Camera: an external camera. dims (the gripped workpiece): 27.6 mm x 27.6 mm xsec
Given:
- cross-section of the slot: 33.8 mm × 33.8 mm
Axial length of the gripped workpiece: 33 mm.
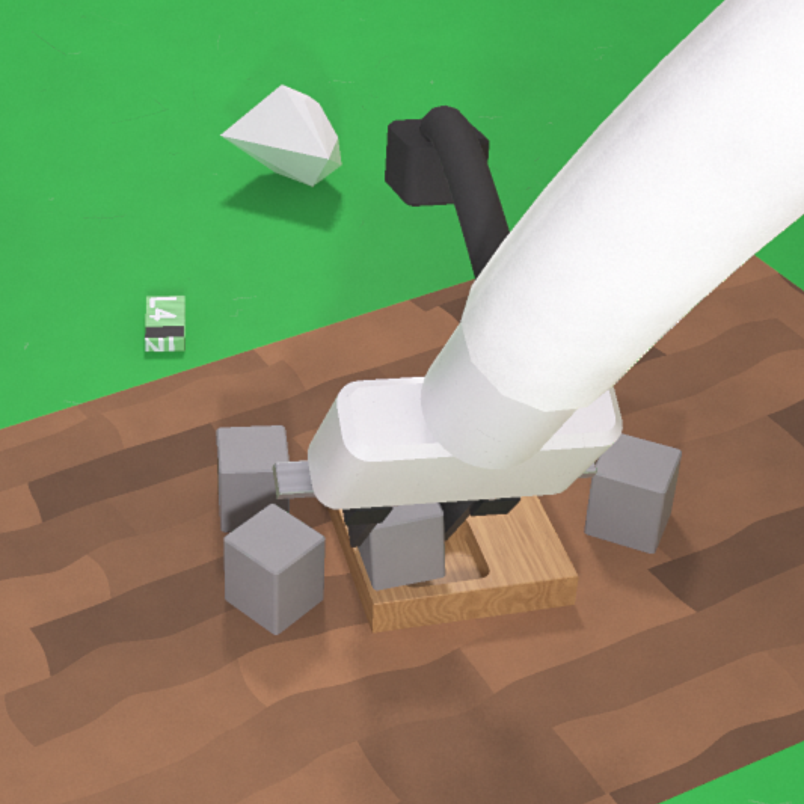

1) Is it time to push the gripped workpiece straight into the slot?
No. Swing the gripped workpiece's upper end 4° right, pivoting on its leading end. Shift the gripped workpiece 13.0 mm right and 7.5 mm away from the camera. Then guide it straight in.

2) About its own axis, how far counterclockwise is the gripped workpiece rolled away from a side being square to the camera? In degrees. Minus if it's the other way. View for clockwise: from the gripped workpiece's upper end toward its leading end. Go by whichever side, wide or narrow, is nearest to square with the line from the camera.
14

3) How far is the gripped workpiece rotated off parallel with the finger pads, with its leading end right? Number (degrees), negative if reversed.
10

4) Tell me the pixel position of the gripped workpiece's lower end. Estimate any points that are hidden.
[400, 559]

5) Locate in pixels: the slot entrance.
[435, 551]

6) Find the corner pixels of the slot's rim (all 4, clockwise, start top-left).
[380, 527], [465, 515], [493, 576], [404, 589]

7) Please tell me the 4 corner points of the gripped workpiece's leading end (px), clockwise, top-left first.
[357, 542], [423, 529], [444, 577], [375, 590]

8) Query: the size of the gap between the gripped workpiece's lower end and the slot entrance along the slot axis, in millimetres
1.2 mm

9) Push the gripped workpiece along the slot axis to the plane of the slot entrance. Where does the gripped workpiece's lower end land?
[399, 561]
